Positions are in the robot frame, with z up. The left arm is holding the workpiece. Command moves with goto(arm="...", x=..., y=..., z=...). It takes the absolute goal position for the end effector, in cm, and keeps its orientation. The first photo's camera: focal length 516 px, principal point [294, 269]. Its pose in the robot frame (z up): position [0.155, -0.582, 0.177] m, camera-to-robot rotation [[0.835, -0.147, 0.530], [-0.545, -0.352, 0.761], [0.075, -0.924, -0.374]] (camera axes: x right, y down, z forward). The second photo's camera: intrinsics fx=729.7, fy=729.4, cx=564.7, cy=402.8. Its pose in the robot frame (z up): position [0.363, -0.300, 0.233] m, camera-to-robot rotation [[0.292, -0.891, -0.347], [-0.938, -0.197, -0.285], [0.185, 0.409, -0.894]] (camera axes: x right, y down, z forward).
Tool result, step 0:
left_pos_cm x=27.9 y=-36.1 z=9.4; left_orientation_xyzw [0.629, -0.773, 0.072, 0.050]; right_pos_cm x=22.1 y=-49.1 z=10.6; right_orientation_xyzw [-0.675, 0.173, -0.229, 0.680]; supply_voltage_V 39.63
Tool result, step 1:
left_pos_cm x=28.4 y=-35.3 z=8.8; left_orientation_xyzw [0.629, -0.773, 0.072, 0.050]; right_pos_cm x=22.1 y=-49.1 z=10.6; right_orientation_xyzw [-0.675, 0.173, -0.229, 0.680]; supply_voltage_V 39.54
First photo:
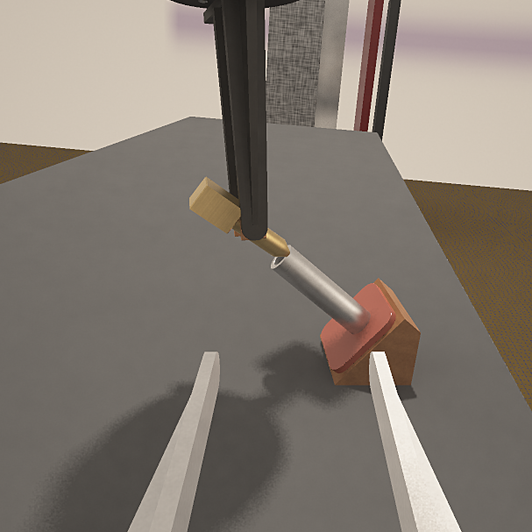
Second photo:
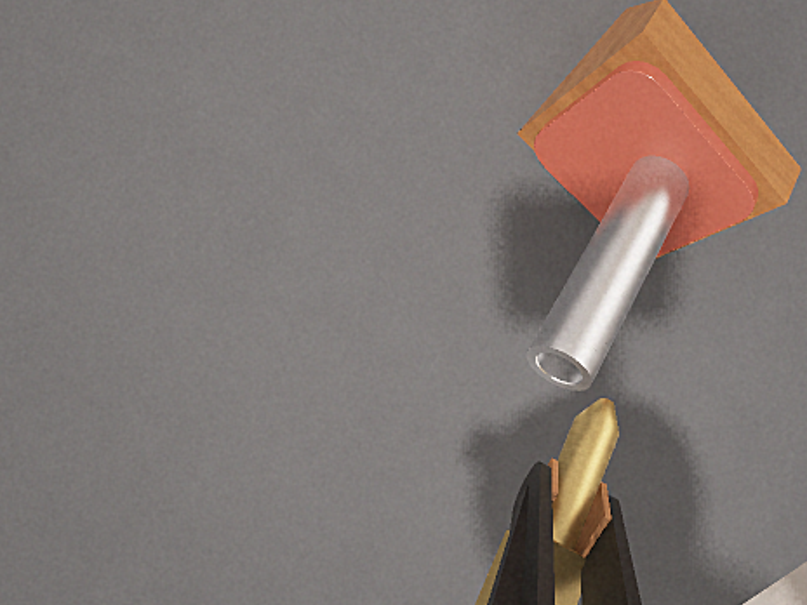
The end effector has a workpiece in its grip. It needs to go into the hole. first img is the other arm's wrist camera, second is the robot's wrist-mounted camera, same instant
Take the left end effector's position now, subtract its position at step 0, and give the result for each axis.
x=0.5 y=0.8 z=-0.6

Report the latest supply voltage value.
39.54 V
